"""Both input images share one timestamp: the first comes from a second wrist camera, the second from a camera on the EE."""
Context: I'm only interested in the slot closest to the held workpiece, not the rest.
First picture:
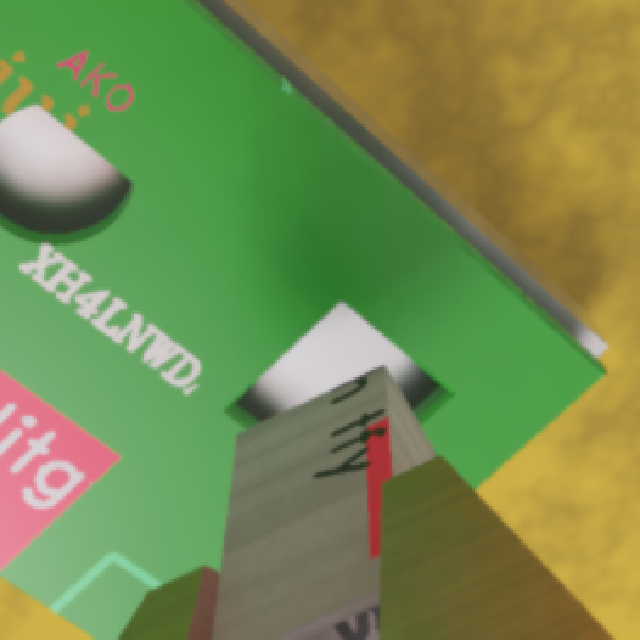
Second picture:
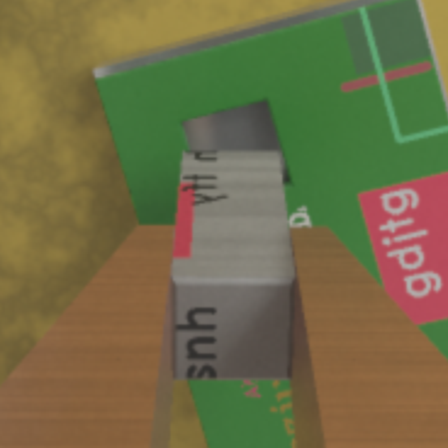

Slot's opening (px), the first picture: (340, 401)
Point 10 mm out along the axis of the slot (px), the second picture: (230, 175)
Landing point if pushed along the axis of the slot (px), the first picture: (330, 386)
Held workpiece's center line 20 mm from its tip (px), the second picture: (231, 270)

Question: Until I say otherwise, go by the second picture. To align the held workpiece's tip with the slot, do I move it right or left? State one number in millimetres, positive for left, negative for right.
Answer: 0.5
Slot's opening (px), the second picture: (235, 154)
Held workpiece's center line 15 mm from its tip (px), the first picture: (351, 561)

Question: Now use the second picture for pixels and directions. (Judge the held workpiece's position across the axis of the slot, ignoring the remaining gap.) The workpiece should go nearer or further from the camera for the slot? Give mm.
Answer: Nearer, 2.1 mm.
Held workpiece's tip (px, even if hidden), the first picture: (349, 461)

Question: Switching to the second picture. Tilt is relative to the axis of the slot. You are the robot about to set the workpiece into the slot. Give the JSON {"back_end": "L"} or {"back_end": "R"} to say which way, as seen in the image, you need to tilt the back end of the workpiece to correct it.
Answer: {"back_end": "L"}
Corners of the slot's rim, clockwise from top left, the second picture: (179, 123), (266, 100), (291, 185), (204, 206)
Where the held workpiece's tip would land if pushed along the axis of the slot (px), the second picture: (235, 166)

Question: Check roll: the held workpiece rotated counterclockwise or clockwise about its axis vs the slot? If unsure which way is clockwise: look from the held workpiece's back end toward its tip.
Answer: Clockwise

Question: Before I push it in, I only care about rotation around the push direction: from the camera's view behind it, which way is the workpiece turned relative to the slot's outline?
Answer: Clockwise

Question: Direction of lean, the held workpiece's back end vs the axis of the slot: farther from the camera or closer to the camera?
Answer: Farther
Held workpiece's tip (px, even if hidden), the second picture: (230, 192)
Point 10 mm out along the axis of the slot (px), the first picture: (357, 465)
